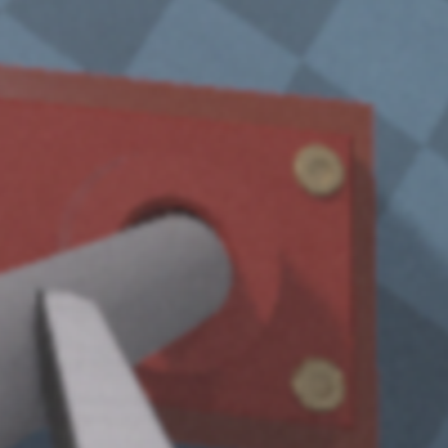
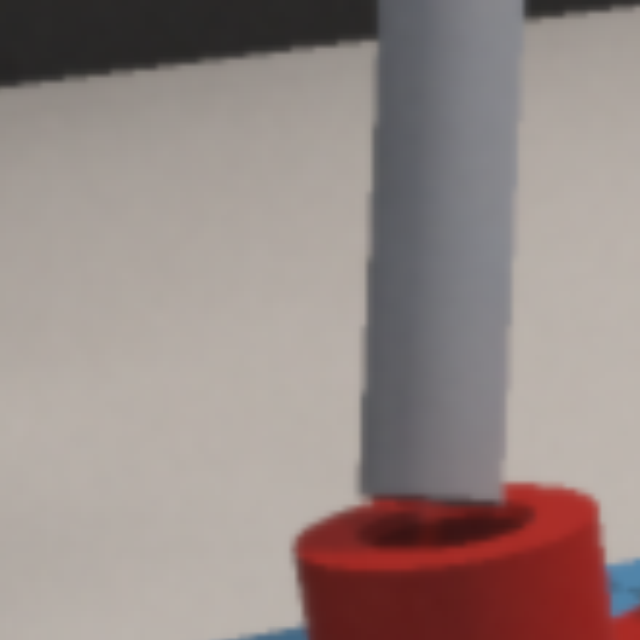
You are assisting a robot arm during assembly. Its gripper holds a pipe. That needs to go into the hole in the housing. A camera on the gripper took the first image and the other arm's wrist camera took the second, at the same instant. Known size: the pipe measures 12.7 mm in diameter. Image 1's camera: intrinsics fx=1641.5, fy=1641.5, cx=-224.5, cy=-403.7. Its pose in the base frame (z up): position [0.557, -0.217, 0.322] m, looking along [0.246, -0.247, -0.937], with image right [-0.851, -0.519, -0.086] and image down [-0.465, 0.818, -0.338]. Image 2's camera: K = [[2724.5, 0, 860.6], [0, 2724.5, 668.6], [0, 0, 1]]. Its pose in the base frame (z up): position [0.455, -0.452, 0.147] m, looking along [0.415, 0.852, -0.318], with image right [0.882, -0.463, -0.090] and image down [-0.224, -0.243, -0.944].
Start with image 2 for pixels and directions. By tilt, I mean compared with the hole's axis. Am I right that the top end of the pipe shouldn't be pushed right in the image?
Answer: Yes

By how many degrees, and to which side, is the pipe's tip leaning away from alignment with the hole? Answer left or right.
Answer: 11 degrees, left

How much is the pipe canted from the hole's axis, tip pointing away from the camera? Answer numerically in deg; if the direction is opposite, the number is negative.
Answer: -17

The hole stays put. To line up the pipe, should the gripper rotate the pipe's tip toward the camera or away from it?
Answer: Rotate the tip 17° away from the camera.

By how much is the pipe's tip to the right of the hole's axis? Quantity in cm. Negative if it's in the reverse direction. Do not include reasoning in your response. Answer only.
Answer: -0.11
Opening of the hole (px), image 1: (174, 260)
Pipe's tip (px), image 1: (181, 268)
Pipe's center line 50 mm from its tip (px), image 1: (81, 317)
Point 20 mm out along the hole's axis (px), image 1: (197, 266)
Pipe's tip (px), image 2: (430, 500)
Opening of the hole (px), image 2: (446, 524)
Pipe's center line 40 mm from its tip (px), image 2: (450, 47)
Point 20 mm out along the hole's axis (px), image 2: (414, 301)
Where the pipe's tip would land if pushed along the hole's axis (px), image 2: (434, 525)
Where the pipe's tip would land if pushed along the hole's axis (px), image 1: (178, 268)

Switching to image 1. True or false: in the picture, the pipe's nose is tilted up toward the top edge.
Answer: True
